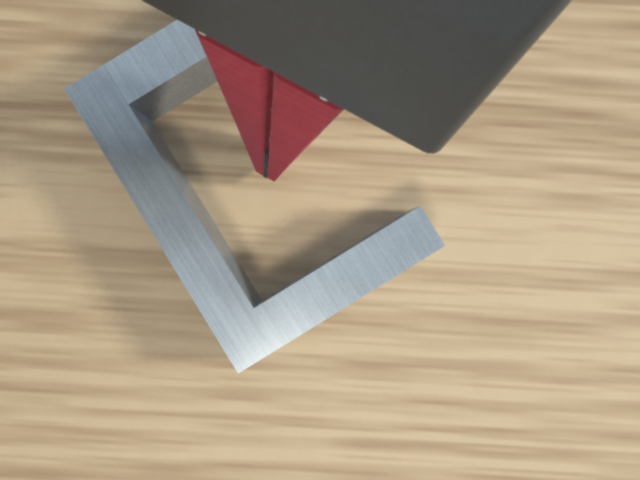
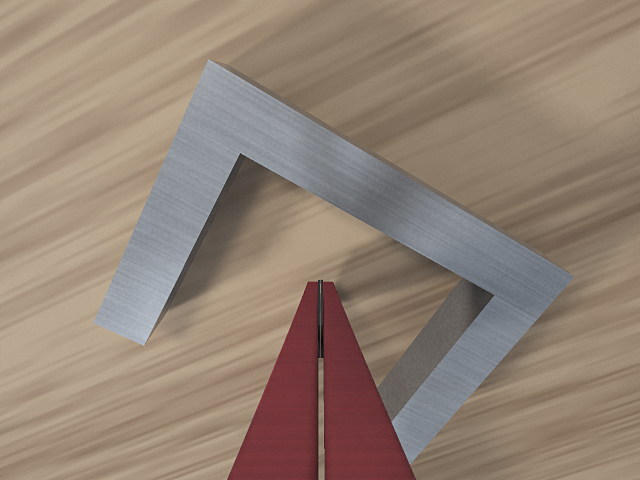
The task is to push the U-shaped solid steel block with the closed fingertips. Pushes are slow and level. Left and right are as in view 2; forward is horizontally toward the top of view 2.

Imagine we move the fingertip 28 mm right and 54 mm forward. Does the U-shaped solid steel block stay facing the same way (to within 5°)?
Yes

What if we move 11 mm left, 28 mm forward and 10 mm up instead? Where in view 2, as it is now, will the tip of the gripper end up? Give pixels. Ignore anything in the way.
(286, 234)

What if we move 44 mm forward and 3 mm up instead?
(320, 182)

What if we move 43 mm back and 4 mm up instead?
(320, 396)

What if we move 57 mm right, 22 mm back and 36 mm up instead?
(506, 415)
